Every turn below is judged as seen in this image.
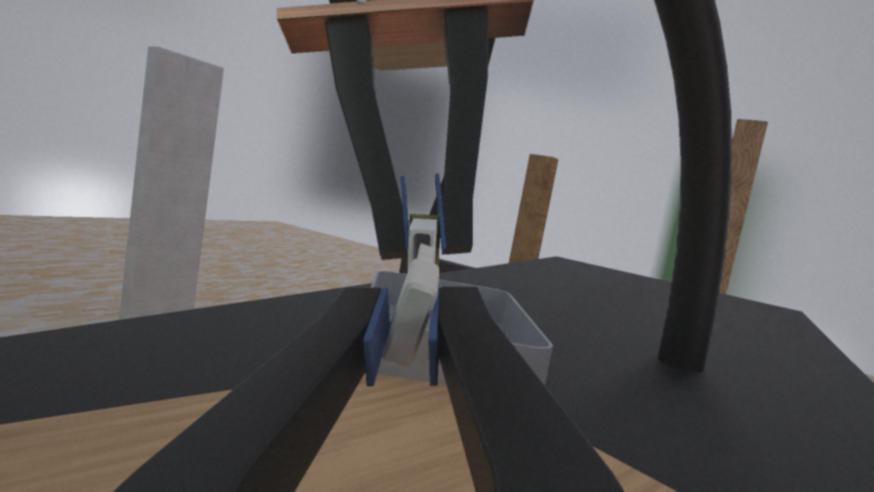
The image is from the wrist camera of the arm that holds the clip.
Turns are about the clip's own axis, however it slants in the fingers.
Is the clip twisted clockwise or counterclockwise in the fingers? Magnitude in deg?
21 deg clockwise
